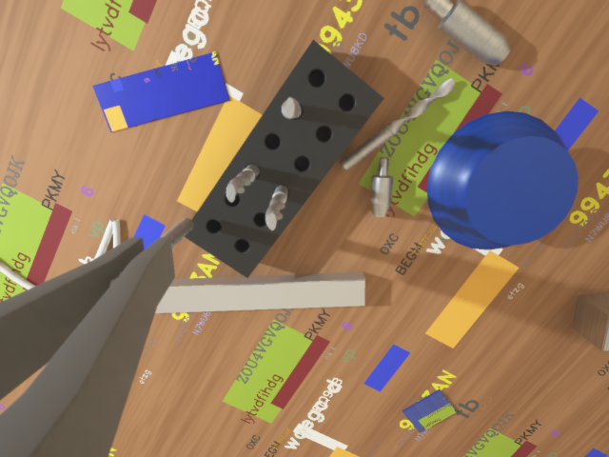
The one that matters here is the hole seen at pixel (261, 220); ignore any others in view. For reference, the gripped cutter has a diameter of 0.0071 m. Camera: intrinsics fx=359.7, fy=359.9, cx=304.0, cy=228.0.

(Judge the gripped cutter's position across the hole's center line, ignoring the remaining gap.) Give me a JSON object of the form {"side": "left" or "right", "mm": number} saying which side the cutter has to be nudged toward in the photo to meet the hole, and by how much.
{"side": "right", "mm": 36.9}

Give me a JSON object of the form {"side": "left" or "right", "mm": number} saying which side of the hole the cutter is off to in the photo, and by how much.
{"side": "left", "mm": 36.9}

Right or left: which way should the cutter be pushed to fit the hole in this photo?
It should be pushed to the right.
